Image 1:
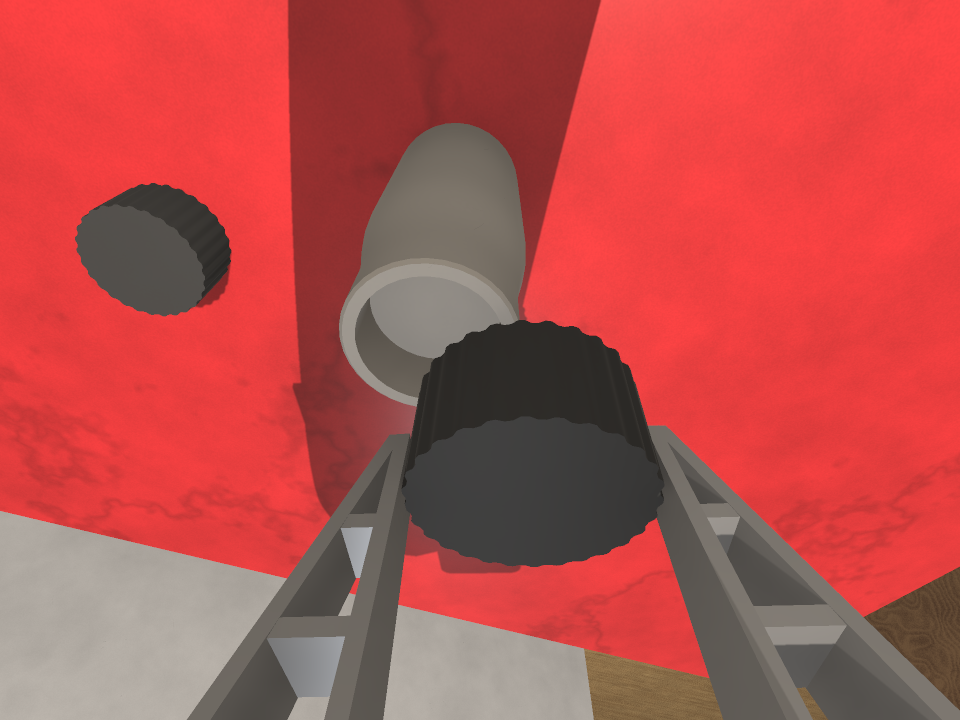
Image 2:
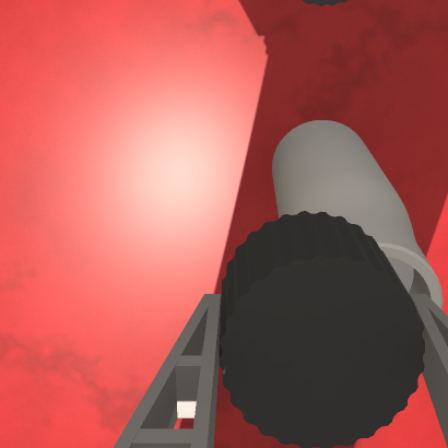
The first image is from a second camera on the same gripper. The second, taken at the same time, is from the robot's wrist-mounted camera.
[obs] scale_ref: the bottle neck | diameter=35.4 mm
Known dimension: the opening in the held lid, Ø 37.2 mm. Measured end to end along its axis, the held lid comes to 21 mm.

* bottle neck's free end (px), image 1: [429, 343]
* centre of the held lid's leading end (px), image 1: [526, 406]
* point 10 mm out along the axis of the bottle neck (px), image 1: [424, 375]
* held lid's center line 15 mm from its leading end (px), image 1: [529, 471]
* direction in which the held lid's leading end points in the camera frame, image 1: [0.04, -0.65, 0.76]
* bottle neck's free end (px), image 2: [374, 308]
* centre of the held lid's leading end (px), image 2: [307, 294]
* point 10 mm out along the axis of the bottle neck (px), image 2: [385, 335]
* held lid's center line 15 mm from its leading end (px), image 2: [318, 334]
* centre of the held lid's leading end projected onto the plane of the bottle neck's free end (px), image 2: [303, 274]
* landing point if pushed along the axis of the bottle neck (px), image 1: [524, 379]
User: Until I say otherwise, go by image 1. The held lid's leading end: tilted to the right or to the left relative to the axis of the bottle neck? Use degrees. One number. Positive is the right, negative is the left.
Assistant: 1
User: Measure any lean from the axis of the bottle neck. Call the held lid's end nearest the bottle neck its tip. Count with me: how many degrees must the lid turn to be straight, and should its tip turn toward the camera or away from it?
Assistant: 4 degrees, away from the camera.
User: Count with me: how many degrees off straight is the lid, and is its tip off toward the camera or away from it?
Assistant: 4 degrees, toward the camera.
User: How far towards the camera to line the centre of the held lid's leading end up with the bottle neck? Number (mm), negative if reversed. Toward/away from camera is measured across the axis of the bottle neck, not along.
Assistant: 8.2
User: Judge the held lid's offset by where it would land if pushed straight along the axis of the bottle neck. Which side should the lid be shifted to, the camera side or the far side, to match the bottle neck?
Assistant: The camera side, 8.2 mm.
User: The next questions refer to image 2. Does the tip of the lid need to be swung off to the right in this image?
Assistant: Yes.
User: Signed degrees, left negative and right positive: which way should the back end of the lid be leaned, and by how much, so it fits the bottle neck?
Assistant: -2°
